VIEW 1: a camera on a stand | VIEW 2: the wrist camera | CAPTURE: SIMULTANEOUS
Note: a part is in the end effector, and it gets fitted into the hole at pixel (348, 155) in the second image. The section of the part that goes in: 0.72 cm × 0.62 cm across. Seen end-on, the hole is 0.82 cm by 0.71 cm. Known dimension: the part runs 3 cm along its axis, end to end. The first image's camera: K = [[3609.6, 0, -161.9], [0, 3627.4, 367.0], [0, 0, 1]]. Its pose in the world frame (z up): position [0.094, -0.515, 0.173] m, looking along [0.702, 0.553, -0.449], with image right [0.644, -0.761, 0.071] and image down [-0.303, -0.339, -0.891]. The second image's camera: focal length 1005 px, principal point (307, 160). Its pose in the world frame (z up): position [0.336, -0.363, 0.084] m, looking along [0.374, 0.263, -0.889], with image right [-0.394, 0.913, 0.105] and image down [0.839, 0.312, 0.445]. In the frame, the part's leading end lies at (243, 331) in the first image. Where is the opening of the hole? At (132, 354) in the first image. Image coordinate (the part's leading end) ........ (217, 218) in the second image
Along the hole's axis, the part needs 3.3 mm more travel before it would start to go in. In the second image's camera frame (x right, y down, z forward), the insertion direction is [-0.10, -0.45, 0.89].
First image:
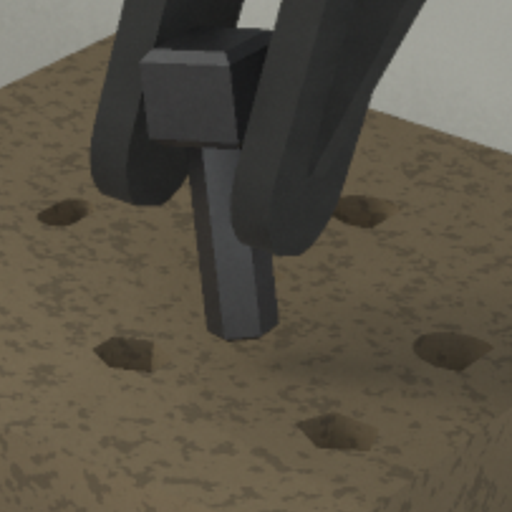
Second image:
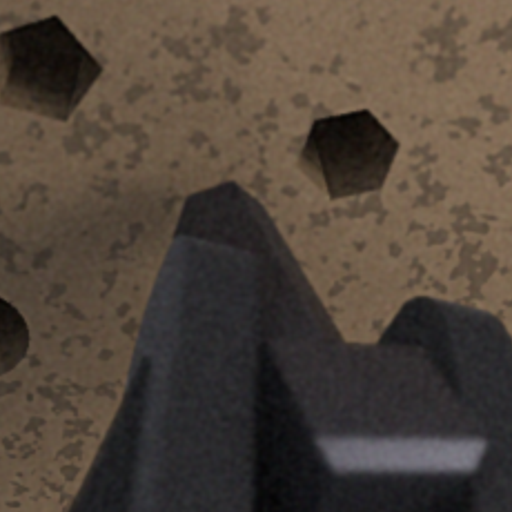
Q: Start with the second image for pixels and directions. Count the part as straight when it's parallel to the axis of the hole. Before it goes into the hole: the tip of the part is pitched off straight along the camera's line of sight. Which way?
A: Toward the lens

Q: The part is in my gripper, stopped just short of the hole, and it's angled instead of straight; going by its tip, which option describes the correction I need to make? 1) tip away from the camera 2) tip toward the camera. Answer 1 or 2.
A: 1
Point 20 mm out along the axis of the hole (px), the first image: (154, 168)
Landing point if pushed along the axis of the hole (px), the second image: (216, 197)

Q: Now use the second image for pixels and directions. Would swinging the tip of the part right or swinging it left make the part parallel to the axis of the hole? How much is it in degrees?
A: Right, 13°

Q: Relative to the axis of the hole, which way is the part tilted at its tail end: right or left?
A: Right

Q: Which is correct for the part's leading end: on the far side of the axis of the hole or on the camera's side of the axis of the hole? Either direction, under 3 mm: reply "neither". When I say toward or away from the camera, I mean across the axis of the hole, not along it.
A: neither

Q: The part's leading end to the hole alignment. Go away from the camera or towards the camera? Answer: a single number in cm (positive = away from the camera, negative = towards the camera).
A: -0.16
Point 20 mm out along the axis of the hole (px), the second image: (396, 305)

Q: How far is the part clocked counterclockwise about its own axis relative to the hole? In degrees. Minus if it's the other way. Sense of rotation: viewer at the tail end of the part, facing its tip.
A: 0
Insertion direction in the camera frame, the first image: [-0.07, 0.89, 0.45]
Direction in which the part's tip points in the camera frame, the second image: [-0.34, -0.48, 0.81]
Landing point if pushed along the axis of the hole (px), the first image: (239, 361)
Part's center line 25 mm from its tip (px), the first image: (215, 86)
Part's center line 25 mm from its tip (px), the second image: (341, 461)
